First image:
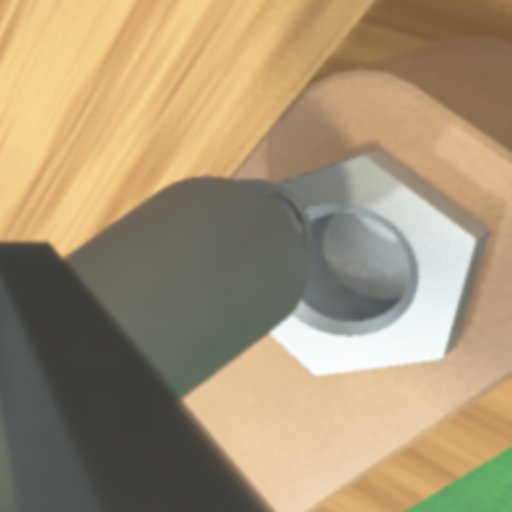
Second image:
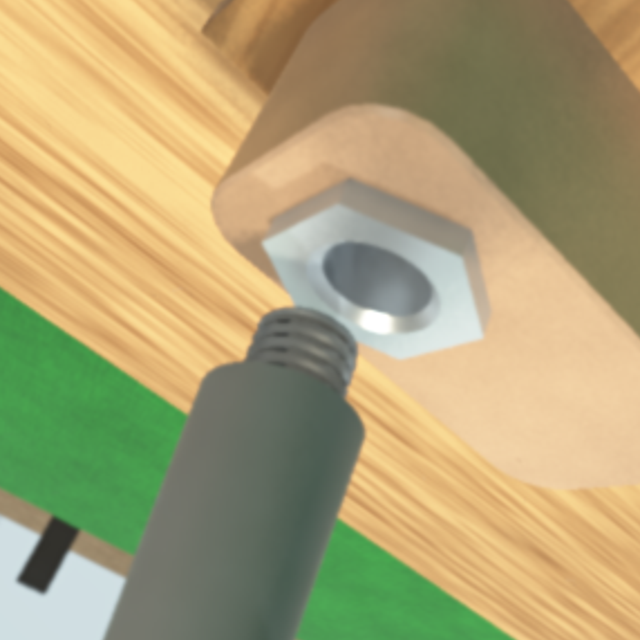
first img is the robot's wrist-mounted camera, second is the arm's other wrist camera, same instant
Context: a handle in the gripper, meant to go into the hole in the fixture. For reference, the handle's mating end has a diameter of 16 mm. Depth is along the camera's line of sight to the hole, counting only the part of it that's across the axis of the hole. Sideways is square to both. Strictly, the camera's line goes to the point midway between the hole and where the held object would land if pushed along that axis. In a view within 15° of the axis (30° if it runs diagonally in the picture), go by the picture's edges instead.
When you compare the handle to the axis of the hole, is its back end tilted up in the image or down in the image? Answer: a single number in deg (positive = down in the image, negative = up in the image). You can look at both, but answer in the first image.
+6
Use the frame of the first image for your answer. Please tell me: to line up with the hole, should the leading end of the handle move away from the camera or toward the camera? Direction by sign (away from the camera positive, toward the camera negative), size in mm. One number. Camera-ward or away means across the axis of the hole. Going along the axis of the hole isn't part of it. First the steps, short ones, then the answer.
The first image: tip at [255, 228], hole at [338, 271]
The second image: tip at [309, 338], hole at [372, 290]
Let g be the gap along the axis, d the offset away from the first image's camera, and s the offset downward in the first image
s ≈ -10.7 mm
In the first image it looks 5.1 mm out along the axis: 0.47 g + 0.88 d + 0.07 s = 5.1
In the second image it looks 10.2 mm out along the axis: 0.83 g + 0.42 d - 0.37 s = 10.2
Solving: g = 5.7 mm, d = 3.6 mm
Final answer: -3.6
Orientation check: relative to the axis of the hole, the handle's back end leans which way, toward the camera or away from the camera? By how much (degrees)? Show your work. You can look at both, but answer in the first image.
If it were straight, the handle would be seen about 31° from end-on
It's seen about 29° from end-on
Its back end leans 31 - 29 = 2° toward the camera, so its tip points away from the camera
Final answer: toward, 2 deg
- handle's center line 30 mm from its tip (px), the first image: [152, 303]
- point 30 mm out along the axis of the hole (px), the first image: [225, 333]
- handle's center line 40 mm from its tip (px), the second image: [215, 593]
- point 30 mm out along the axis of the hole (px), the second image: [294, 475]
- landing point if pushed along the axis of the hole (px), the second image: [323, 308]
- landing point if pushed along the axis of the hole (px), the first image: [275, 219]
